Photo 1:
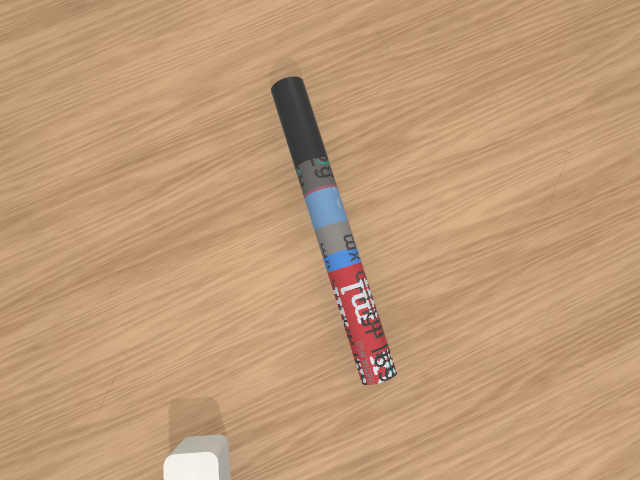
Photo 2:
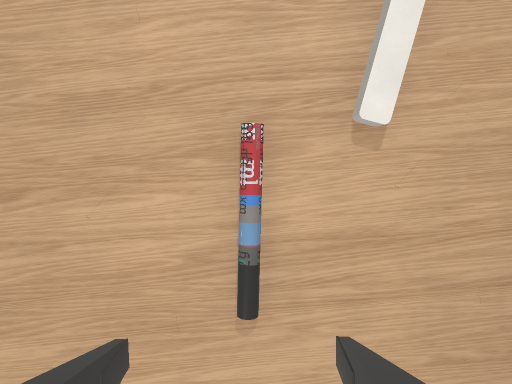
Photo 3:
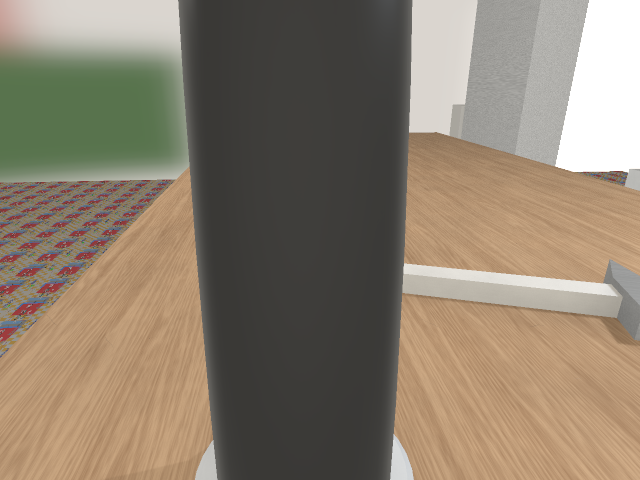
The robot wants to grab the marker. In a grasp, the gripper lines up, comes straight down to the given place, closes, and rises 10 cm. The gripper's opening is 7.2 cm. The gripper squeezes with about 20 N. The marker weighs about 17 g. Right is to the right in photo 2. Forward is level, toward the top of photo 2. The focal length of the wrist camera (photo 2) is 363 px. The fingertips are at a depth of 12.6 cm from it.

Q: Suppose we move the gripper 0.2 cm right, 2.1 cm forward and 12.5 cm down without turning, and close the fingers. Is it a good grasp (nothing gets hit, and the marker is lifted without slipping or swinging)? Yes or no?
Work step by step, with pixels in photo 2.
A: Open fingertips: (195, 226) and (300, 224)
Their height above the table: 2.2 cm
Way in: clear.
Between the pads: nothing. They close 0.6 cm short of it.
Answer: No

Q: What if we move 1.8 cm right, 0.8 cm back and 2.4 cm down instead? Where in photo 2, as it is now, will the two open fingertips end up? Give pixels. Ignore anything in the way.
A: (193, 340) and (367, 338)
